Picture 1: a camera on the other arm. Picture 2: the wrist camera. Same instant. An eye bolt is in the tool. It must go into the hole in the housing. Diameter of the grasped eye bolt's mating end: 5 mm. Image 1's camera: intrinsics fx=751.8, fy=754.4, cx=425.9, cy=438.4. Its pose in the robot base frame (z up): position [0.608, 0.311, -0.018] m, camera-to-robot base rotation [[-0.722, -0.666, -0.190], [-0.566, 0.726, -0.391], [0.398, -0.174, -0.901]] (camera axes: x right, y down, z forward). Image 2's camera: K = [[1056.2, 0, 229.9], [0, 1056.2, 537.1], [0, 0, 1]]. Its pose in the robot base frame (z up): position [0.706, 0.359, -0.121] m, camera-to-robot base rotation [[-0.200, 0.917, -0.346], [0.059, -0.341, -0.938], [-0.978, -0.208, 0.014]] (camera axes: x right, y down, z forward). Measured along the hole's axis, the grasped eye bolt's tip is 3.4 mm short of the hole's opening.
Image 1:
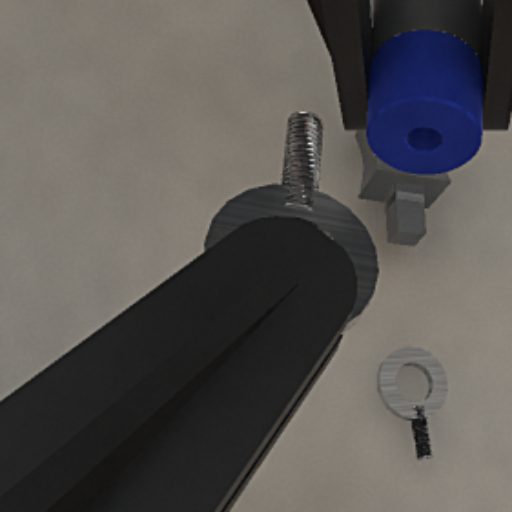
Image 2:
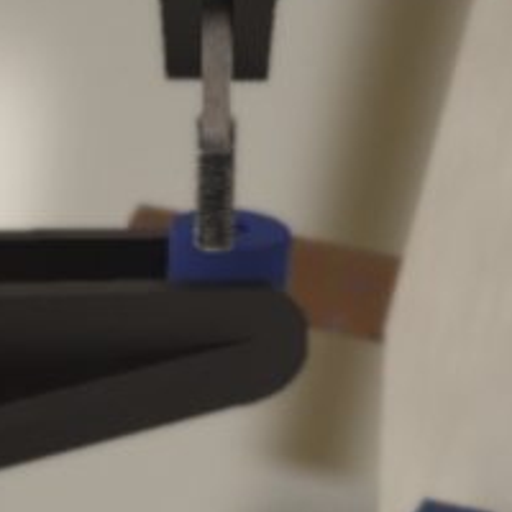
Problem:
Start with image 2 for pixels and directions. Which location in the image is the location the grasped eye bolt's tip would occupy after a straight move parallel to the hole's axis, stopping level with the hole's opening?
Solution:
(212, 271)

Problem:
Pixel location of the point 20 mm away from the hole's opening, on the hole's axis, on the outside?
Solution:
(245, 72)

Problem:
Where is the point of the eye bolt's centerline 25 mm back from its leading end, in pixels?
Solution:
(217, 23)

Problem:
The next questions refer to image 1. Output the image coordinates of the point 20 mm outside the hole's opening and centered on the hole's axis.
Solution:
(420, 261)

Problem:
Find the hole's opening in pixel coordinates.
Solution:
(424, 140)

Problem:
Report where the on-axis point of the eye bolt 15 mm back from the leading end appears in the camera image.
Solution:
(297, 215)

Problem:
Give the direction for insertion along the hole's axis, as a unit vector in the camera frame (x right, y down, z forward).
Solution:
[0.02, -0.96, 0.28]

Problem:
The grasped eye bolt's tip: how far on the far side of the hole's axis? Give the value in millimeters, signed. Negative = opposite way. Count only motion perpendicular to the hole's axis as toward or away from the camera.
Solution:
-5.5

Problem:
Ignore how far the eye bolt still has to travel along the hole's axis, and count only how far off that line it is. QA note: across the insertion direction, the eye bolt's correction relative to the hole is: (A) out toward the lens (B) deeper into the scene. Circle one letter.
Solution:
B

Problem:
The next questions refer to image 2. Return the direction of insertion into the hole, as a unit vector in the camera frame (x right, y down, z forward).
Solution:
[-0.08, 0.82, 0.57]

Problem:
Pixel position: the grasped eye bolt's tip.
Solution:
(214, 245)

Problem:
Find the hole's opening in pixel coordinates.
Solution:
(232, 226)

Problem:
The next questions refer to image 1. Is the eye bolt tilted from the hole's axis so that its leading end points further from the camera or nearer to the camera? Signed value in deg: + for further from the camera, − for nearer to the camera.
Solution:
3

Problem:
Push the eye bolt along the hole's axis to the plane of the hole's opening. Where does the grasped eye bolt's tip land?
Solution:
(307, 102)

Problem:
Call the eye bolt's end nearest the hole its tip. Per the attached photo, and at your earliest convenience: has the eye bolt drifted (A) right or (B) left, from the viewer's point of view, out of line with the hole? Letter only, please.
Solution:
B

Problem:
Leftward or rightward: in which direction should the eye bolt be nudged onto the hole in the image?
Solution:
Rightward

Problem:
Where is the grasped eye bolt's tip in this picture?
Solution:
(305, 123)
